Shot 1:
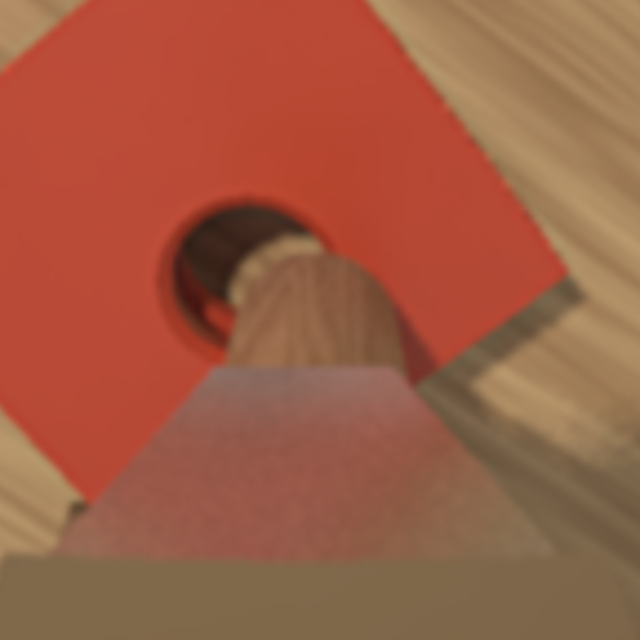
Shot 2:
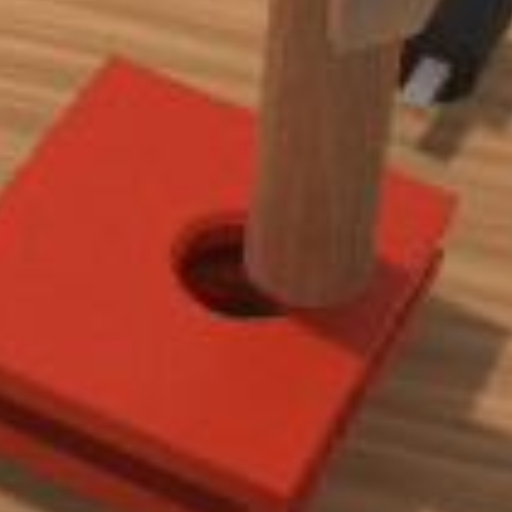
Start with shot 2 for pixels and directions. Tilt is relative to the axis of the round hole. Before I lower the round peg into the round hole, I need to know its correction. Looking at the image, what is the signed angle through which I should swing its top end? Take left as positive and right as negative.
-4.0°

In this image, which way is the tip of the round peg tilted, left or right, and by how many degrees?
Right, 4.0 degrees

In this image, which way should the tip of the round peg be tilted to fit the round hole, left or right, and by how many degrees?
Left, 4.0 degrees

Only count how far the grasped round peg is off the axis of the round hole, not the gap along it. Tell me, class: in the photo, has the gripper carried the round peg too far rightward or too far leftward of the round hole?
It has carried it too far rightward.

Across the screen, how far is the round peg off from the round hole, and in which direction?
12.1 mm to the right

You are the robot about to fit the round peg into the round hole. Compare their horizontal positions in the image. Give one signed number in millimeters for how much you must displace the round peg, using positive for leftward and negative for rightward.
+12.1 mm

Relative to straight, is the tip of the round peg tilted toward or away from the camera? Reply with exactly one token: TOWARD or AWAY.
TOWARD

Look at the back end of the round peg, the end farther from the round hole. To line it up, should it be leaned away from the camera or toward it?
Toward it
